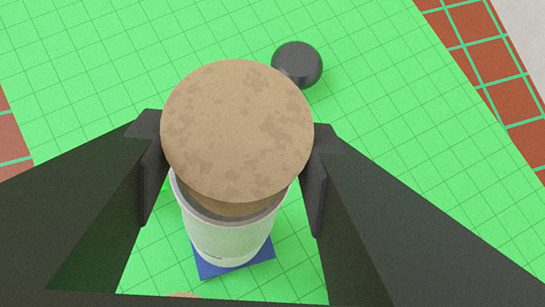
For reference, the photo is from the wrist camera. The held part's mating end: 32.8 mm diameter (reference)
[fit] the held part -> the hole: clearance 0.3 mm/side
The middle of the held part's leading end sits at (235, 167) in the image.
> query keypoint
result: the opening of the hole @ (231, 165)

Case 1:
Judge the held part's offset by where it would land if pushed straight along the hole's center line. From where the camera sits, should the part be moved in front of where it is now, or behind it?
behind
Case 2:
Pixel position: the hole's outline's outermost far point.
(235, 113)
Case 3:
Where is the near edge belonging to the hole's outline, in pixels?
(227, 222)
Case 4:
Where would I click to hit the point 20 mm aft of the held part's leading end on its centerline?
(236, 145)
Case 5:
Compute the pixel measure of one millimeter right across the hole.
3.4
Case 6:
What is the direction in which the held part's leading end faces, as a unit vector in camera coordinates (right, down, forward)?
[-0.10, 0.31, 0.95]
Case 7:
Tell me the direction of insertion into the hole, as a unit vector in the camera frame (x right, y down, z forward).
[-0.10, 0.31, 0.95]
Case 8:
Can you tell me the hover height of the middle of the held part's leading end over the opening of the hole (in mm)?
1.1
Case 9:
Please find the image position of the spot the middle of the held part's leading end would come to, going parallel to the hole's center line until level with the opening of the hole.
(234, 168)
